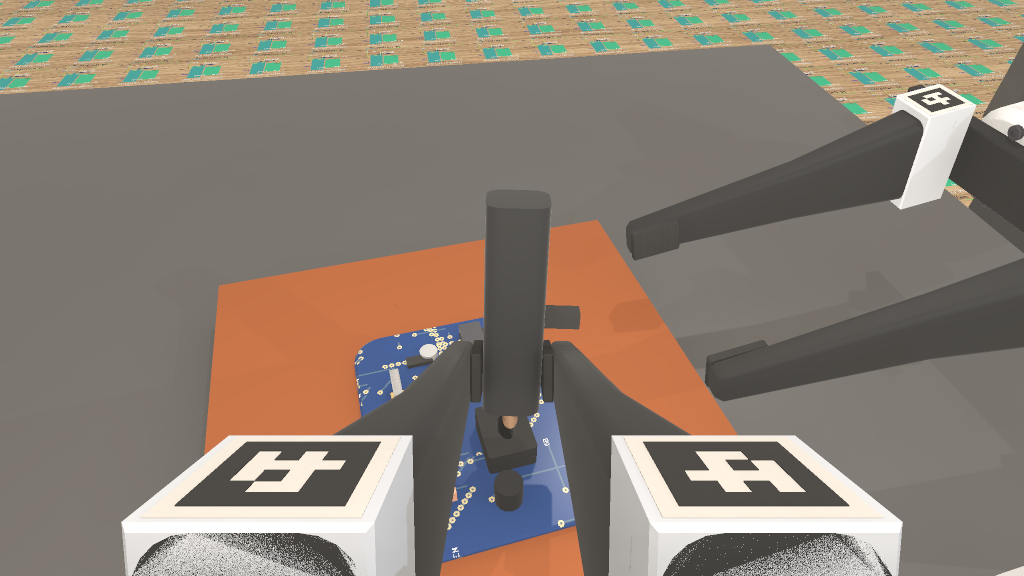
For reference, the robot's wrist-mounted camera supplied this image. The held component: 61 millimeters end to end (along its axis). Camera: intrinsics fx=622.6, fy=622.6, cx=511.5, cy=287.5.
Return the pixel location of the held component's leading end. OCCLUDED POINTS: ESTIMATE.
(509,420)
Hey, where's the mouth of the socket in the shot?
(505,427)
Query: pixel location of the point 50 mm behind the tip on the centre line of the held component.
(516,243)
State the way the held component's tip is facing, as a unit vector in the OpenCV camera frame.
[-0.03, 0.91, 0.42]
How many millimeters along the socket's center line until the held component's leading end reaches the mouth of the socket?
8.9 mm
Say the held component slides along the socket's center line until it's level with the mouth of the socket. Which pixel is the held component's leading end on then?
(509,439)
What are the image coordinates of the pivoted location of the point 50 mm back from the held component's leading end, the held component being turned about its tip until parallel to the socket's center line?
(510,279)
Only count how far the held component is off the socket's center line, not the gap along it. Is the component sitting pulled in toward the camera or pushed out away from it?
Pulled in toward the camera, 4.1 mm.
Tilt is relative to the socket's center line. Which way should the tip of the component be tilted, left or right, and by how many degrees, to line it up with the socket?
Right, 2 degrees
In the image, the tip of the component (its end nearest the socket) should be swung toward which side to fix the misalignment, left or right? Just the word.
right
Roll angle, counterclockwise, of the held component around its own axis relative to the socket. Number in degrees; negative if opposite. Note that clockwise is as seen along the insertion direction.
-16
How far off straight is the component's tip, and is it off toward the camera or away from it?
18°, toward the camera
